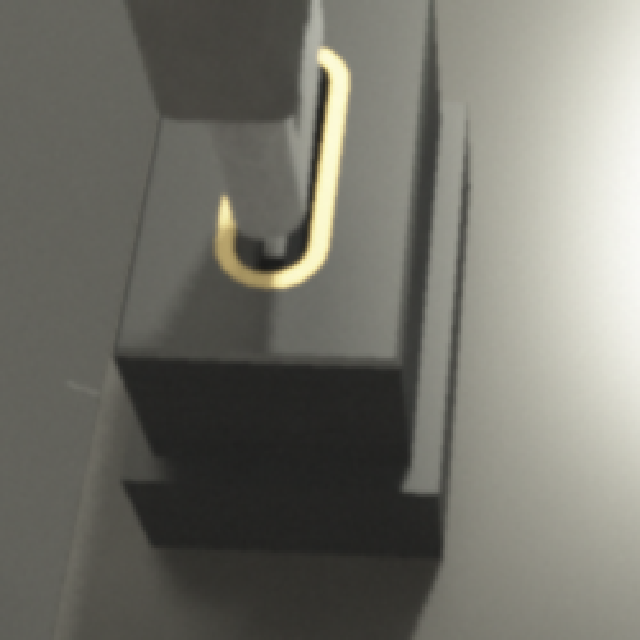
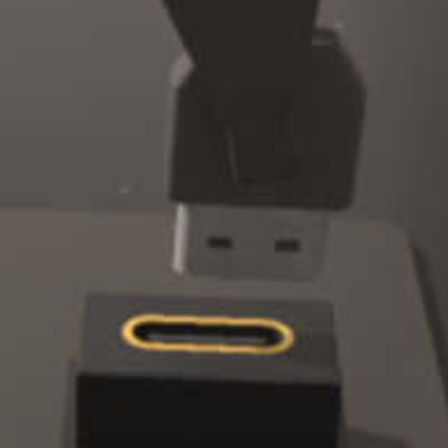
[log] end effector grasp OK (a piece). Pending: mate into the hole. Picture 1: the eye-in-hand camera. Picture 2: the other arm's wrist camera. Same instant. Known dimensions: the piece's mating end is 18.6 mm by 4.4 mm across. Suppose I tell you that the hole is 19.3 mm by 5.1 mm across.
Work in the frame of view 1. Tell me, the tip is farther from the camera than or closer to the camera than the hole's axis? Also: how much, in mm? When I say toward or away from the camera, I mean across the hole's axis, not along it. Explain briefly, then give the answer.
View 1: tip at [278, 118], hole at [284, 160]
View 2: tip at [248, 271], hole at [207, 334]
Let g be the gap along the axis, d the offset away from view 1's camera, and s the offset to the right in view 1
s ≈ 0.2 mm
In view 1 it looks 2.4 mm out along the axis: 0.69 g + 0.72 d = 2.4
In view 2 it looks 8.1 mm out along the axis: 0.82 g - 0.16 d + 0.55 s = 8.1
Solving: g = 8.8 mm, d = -5.1 mm
Answer: 5.1 mm closer
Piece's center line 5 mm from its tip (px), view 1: [266, 55]
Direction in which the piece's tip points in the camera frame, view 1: [-0.02, 0.40, 0.91]
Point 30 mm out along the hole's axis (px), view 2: [216, 125]
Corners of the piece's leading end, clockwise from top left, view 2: [175, 258], [320, 265], [324, 284], [175, 277]
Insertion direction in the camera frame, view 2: [0.02, 0.88, 0.48]
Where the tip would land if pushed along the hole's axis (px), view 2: [245, 329]
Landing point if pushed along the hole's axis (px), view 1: [297, 217]
